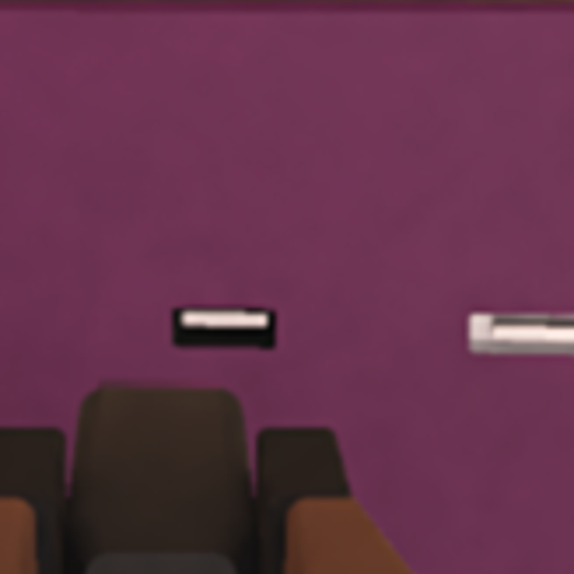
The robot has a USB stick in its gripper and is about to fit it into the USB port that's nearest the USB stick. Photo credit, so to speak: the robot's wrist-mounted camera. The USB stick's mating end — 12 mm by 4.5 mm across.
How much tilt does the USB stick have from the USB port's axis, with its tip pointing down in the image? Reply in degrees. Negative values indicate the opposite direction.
-3
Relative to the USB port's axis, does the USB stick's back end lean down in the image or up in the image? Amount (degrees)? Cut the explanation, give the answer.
Down, 3 degrees
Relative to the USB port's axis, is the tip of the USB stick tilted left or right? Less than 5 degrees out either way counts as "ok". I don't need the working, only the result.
Left
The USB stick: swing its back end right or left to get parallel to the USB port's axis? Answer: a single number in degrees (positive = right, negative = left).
-7
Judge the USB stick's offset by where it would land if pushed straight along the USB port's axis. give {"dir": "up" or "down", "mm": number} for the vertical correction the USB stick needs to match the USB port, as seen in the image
{"dir": "down", "mm": 2}
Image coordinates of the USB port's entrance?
(223, 328)
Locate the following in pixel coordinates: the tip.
(161, 400)
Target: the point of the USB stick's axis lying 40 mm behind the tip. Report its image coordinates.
(161, 549)
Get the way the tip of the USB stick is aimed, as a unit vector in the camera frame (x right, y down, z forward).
[0.00, -0.25, 0.97]
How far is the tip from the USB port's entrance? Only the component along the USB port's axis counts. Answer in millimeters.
Unclear when looking along the axis: about 31 to 56 mm. A look from the side would settle it.
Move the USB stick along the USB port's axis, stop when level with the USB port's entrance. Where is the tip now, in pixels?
(203, 313)
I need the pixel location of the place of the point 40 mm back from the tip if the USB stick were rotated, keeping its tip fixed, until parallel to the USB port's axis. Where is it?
(101, 524)
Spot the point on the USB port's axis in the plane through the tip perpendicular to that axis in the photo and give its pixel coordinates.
(186, 419)
